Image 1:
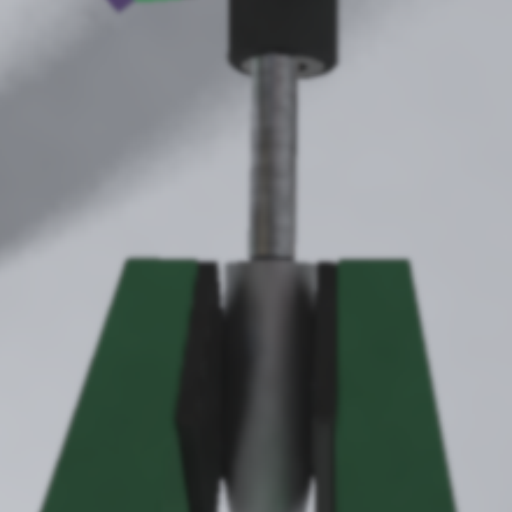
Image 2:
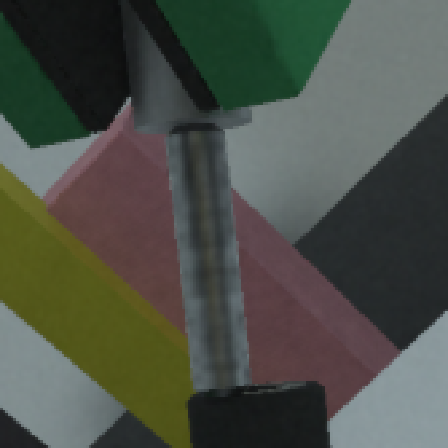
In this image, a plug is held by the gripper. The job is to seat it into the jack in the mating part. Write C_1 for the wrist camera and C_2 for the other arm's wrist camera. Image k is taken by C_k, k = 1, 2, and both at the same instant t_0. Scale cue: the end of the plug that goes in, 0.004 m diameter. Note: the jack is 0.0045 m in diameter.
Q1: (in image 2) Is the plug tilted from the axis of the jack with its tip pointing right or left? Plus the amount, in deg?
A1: 0°

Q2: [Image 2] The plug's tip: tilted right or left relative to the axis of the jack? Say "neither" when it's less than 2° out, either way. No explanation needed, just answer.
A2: neither

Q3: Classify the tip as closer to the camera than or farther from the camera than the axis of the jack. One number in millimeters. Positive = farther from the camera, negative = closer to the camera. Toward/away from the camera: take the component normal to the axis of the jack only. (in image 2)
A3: -3.6

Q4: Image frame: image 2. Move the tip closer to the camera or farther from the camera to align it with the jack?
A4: farther

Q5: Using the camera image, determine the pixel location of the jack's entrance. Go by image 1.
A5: (283, 66)

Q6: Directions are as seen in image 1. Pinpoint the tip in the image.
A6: (275, 54)

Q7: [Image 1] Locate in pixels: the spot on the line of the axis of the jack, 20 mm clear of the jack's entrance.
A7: (280, 290)

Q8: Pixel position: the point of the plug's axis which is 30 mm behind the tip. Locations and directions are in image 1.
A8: (269, 411)

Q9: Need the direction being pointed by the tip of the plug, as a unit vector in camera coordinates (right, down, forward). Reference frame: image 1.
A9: [0.01, -0.99, 0.14]

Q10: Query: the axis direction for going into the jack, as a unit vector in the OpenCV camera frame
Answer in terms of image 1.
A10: [0.00, -0.99, 0.14]

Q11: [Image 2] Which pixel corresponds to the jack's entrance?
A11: (255, 389)

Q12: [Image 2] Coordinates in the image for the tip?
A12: (223, 394)

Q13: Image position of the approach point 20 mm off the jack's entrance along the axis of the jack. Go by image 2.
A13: (223, 102)

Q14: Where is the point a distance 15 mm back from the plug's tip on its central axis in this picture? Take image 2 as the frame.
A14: (199, 172)

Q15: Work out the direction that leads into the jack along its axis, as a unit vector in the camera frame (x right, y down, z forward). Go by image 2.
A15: [0.10, 0.98, 0.15]

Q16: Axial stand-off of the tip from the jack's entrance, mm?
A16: 0.2 mm

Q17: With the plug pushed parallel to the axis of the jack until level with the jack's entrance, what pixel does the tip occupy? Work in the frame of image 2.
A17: (224, 397)

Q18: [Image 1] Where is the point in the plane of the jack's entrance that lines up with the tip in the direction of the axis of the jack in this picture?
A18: (275, 53)
